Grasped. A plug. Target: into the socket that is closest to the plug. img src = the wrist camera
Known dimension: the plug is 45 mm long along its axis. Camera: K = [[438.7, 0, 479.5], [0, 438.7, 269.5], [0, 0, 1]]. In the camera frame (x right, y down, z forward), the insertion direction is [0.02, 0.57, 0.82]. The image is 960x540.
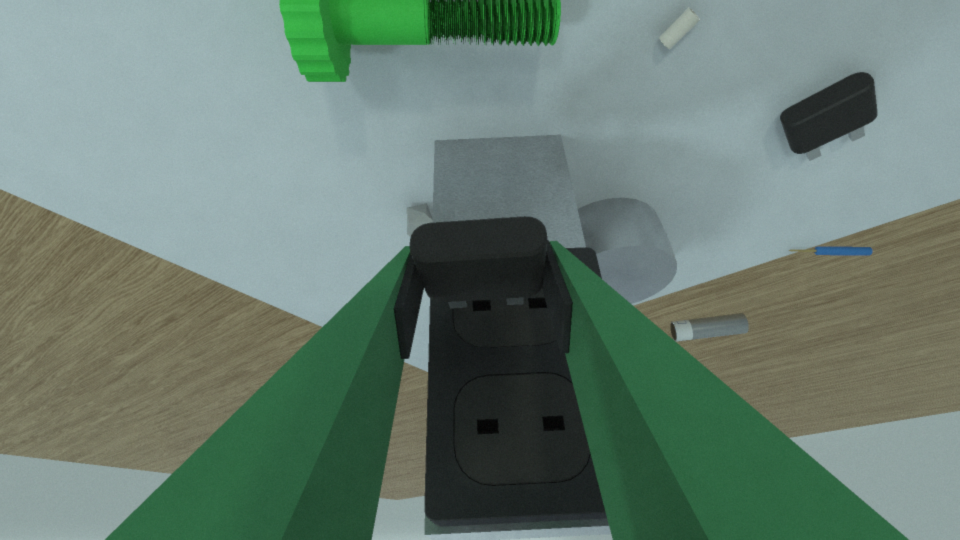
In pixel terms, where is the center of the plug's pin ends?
(486,302)

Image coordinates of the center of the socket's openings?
(509,304)

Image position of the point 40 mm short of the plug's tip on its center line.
(478,245)

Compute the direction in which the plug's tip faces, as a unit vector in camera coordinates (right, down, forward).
[0.07, 0.50, 0.86]

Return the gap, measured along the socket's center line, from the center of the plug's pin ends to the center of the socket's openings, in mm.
2.7 mm

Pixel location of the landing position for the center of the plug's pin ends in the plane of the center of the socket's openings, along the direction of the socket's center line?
(486,305)

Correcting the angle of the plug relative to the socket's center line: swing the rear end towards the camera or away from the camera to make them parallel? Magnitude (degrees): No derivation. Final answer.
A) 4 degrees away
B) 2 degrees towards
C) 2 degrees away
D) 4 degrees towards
A

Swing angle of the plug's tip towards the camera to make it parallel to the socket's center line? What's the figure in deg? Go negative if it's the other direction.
4

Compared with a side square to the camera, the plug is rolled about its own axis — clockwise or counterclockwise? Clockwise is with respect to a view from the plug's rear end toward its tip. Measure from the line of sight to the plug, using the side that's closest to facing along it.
clockwise

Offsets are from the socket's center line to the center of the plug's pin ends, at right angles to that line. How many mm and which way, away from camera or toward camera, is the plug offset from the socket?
0.9 mm toward the camera.

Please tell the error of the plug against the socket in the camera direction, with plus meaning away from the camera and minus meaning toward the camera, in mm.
-0.9 mm

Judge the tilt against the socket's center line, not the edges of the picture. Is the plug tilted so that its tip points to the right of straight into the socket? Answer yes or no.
yes

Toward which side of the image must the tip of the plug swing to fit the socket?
Left
